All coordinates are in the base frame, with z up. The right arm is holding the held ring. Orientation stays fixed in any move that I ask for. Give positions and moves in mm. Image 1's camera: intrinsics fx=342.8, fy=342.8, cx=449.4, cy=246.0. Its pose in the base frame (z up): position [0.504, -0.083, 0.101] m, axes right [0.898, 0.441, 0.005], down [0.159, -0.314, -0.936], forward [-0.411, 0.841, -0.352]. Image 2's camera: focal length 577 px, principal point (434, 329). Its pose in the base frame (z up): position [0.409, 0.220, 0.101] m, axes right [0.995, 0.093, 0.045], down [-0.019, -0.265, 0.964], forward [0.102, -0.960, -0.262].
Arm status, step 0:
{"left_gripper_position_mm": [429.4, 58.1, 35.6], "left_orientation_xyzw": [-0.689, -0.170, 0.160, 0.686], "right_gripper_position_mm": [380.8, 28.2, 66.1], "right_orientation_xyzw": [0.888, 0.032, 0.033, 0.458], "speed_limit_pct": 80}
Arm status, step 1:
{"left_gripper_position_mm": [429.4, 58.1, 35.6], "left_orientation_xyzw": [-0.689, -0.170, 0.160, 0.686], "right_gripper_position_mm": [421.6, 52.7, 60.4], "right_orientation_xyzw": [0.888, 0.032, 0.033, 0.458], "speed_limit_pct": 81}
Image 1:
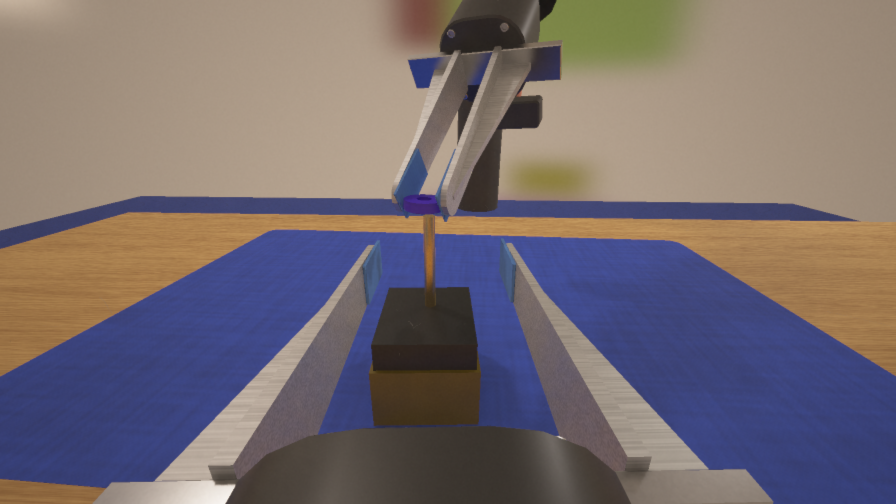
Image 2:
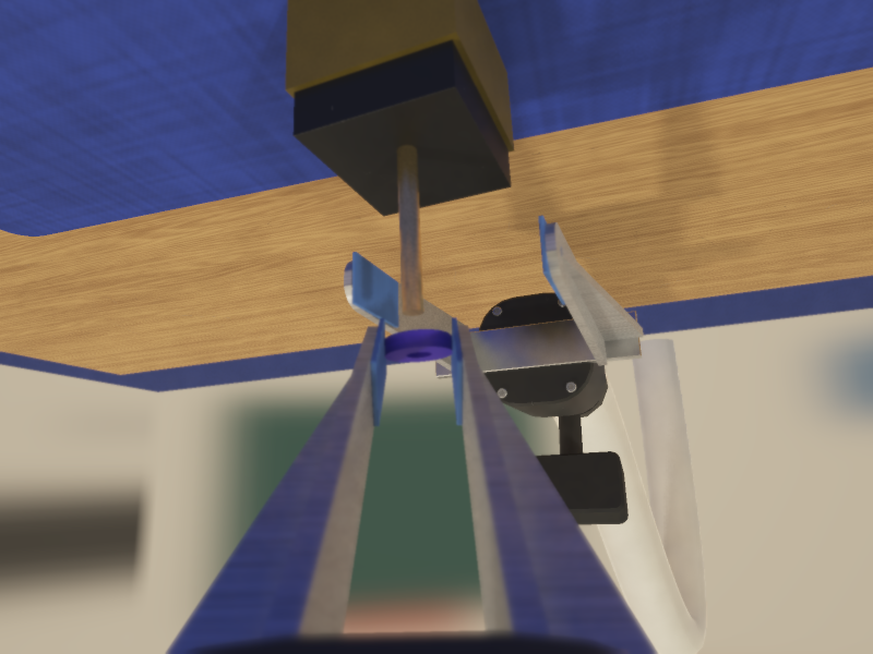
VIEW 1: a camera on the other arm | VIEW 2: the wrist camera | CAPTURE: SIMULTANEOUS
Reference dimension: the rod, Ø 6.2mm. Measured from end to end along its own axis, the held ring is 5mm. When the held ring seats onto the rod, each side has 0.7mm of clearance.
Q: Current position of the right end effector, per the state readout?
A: [421.6, 52.7, 60.4]
